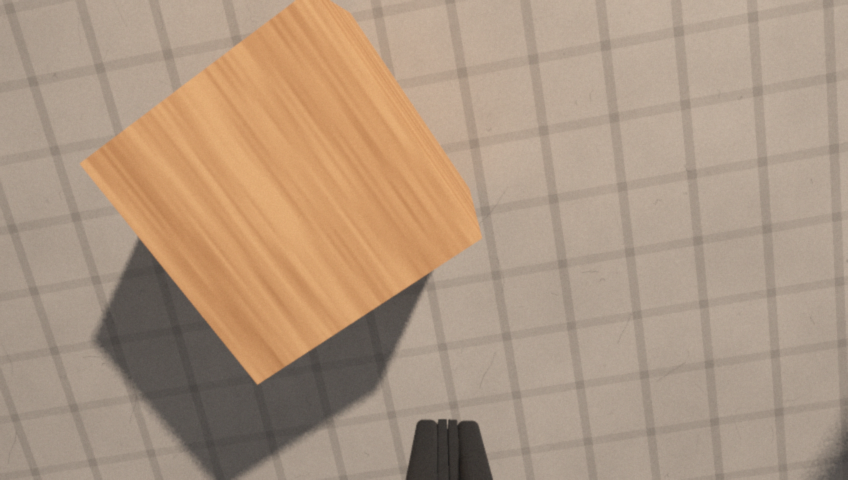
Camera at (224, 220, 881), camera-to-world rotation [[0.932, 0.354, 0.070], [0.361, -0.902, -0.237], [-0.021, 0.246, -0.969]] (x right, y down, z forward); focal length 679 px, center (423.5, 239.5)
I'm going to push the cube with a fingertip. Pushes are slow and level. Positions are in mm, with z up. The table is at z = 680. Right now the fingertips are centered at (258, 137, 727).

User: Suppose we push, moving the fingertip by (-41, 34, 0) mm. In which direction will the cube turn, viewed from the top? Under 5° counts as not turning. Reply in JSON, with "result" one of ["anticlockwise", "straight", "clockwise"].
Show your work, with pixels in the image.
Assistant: The push goes from (447, 434) to (339, 255).
In the image, it goes mostly up.
The center of mass is at (308, 178). Projected to the push's height, it's at (295, 189).
The push's line passes through the center of mass.
Pushing up, through the center of mass, slides it with almost no turn.
Answer: {"result": "straight"}
